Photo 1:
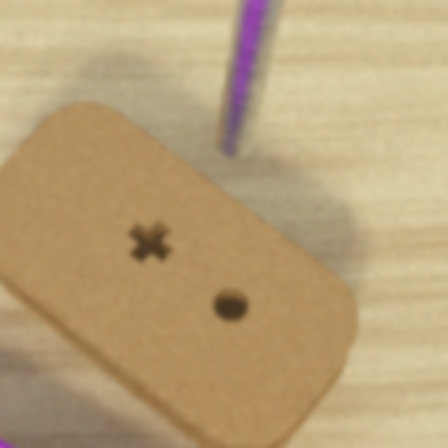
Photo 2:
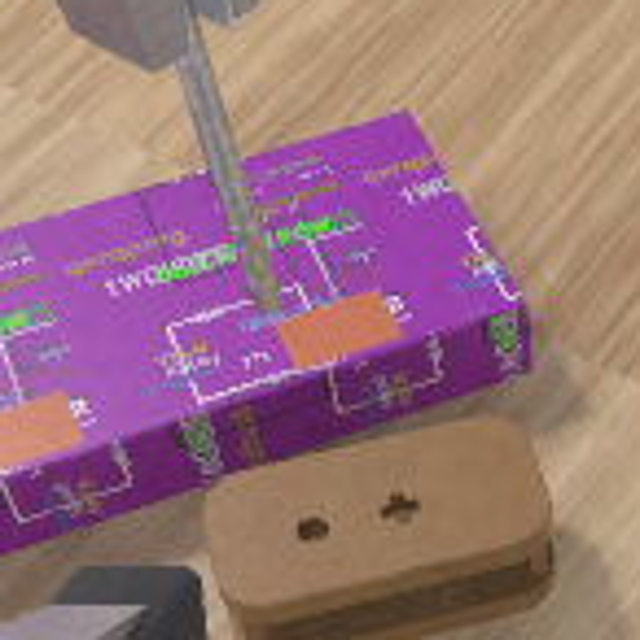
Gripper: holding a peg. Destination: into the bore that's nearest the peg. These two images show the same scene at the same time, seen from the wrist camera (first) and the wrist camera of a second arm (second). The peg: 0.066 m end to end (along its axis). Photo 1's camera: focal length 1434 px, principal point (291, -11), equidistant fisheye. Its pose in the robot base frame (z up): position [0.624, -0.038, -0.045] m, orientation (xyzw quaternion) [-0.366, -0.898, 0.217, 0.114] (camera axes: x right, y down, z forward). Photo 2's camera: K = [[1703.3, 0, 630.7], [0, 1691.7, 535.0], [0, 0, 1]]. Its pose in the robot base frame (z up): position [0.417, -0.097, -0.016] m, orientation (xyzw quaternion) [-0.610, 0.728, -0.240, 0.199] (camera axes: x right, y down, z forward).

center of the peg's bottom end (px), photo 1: (234, 140)
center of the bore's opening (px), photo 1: (230, 304)
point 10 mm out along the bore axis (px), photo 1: (231, 283)
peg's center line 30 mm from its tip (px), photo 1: (259, 5)
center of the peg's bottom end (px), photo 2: (267, 302)
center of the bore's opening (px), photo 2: (312, 529)
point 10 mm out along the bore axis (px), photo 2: (303, 491)
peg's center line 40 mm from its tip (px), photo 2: (195, 71)
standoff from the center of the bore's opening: 53.4 mm
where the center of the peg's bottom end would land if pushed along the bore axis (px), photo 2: (324, 536)
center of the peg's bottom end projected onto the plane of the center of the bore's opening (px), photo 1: (230, 287)

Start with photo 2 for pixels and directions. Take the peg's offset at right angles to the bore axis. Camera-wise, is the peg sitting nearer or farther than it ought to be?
nearer

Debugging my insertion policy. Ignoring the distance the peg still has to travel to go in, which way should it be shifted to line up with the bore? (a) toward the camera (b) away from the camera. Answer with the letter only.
b

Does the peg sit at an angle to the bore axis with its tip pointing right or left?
right

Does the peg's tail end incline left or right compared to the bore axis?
left

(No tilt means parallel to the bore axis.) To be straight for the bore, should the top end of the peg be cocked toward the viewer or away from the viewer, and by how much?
Away from the viewer, 2°
